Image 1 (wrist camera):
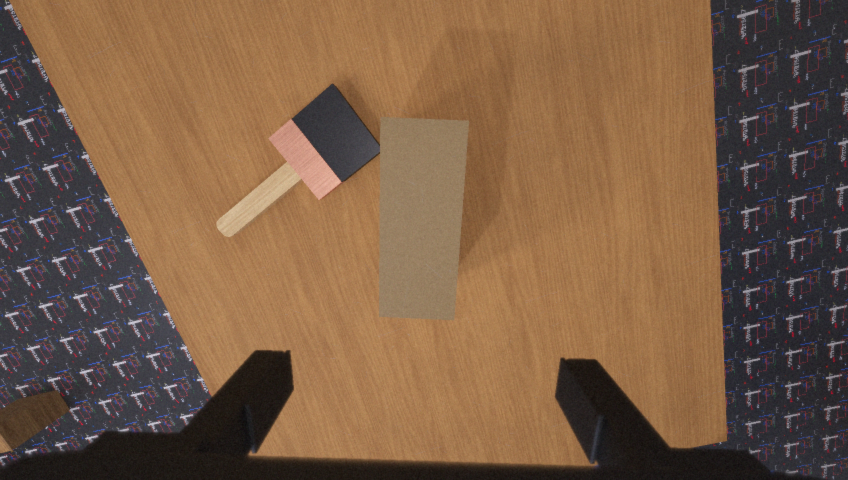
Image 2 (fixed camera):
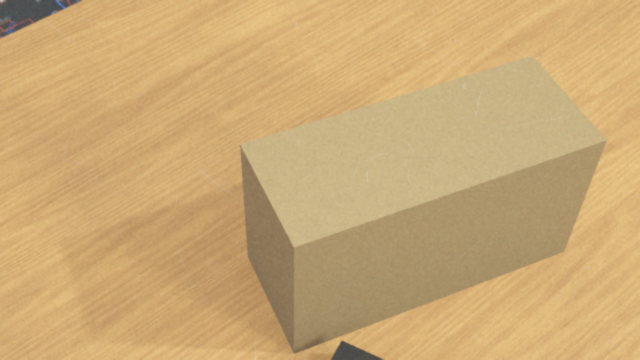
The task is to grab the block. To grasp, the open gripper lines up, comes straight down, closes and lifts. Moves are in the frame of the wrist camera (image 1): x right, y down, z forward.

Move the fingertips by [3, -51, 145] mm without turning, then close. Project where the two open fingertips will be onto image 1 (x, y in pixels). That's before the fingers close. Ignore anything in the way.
[377, 221] and [478, 223]

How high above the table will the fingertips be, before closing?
55 mm

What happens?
It's held firmly, and lifts cleanly.

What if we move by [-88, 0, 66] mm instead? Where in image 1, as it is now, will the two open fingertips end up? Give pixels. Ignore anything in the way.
[171, 314] and [322, 318]

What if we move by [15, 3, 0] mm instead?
[345, 379] and [610, 386]

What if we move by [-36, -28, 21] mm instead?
[216, 266] and [429, 271]

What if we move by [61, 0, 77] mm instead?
[466, 309] and [609, 313]

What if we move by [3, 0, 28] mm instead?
[332, 339] and [534, 344]

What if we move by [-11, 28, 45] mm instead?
[309, 390] and [486, 395]

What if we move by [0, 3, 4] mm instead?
[298, 375] and [551, 382]
